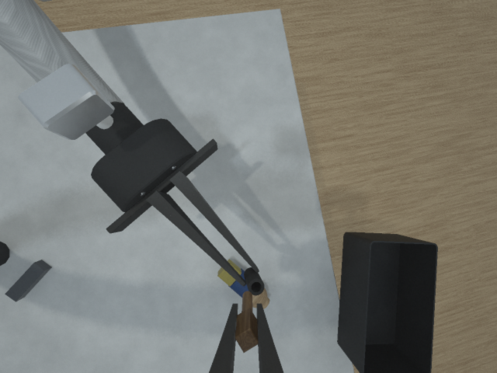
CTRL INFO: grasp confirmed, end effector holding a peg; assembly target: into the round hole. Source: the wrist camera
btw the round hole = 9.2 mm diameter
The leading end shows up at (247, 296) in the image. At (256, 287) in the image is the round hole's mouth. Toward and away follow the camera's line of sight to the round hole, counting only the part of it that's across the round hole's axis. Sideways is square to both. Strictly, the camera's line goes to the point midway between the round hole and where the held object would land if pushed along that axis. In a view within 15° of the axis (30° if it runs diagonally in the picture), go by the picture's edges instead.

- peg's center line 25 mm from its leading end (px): (247, 312)
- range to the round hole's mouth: 21.9 cm
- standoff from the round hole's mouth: 16.4 mm
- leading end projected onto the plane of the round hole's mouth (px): (244, 287)
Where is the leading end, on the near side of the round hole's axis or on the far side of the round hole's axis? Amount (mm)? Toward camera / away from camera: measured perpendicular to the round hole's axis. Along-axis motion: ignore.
3.6 mm to the near side
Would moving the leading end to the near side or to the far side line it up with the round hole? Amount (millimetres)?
3.6 mm to the far side
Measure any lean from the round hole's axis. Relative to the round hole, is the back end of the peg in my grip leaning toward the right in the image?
No
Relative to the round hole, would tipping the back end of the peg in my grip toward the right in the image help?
Yes
